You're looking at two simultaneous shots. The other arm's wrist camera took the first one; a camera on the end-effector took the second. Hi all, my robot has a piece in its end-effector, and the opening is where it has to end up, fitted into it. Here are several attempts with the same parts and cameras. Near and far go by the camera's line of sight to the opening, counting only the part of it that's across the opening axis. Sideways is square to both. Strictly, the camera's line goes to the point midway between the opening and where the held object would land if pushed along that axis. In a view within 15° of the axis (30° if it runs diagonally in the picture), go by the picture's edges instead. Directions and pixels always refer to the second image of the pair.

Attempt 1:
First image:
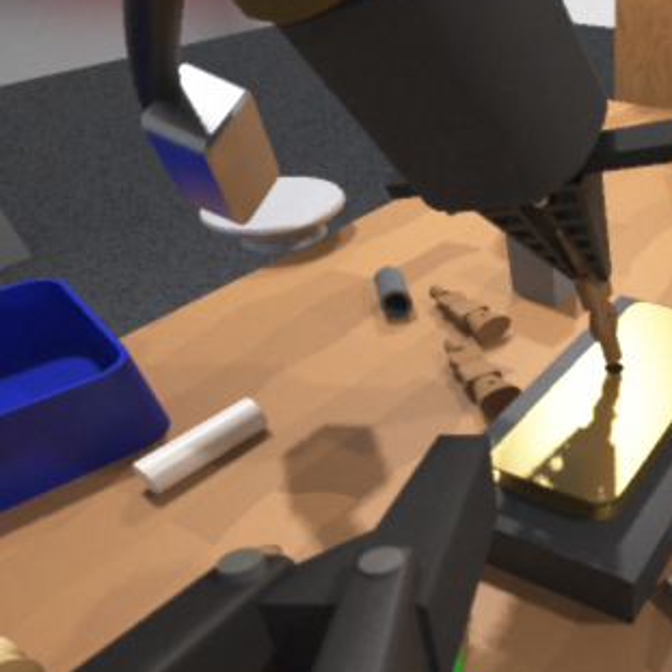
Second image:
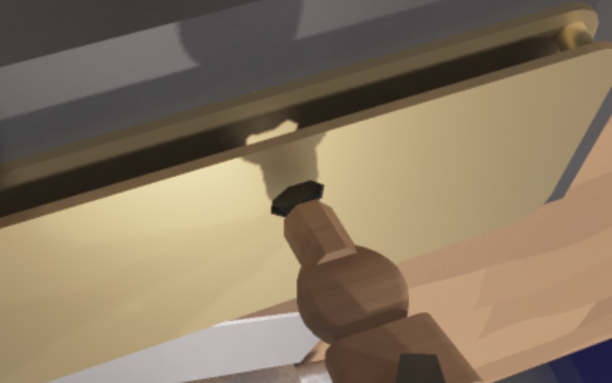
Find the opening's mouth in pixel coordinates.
(297, 199)

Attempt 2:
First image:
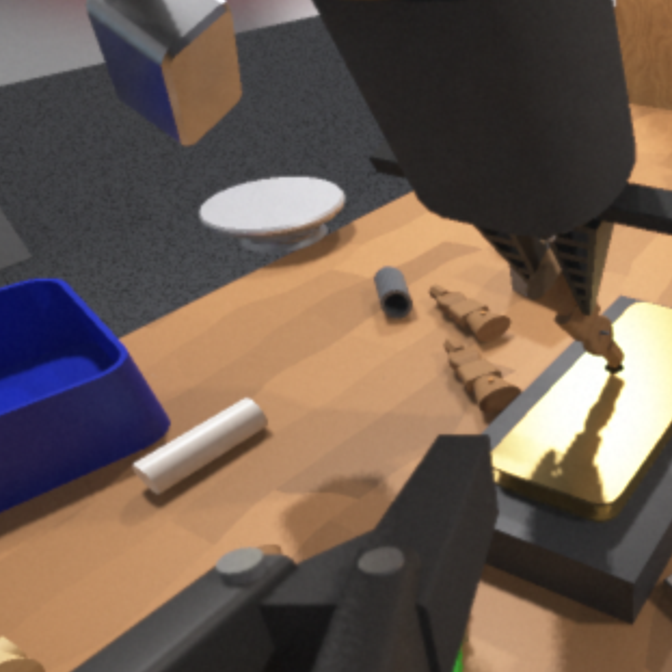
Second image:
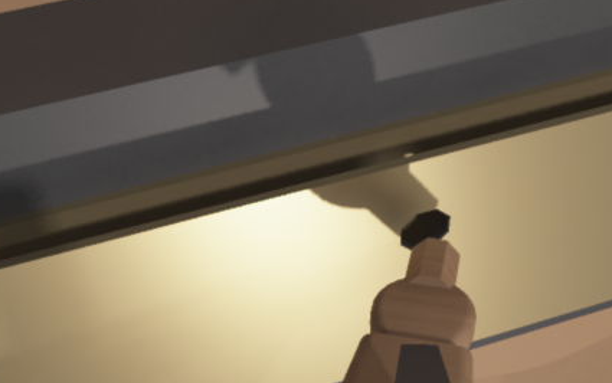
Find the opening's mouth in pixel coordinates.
(425, 230)

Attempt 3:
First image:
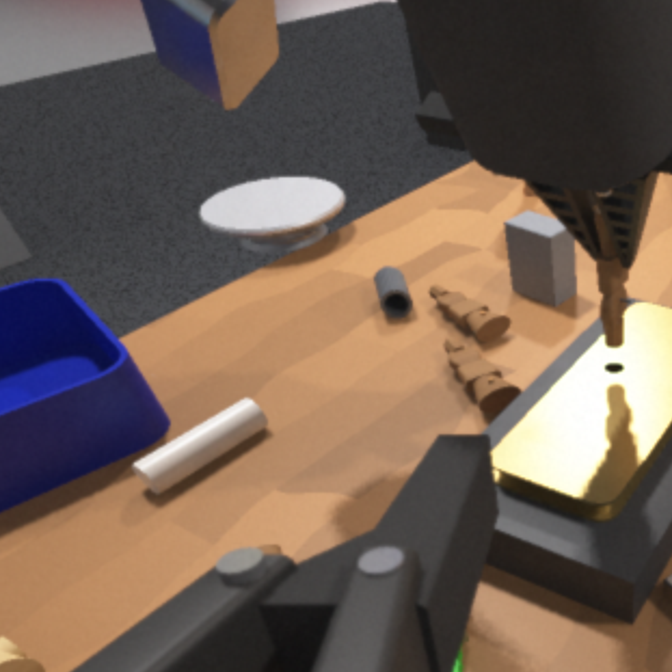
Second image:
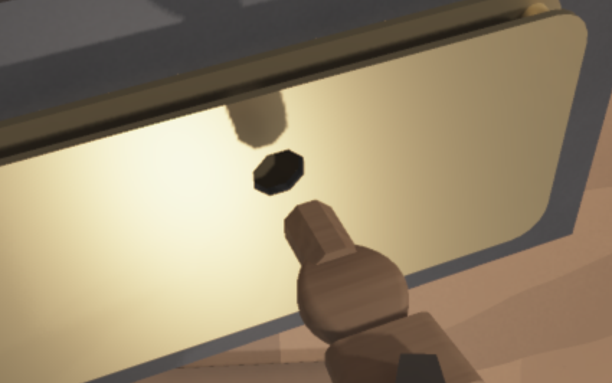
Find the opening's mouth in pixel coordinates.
(278, 173)
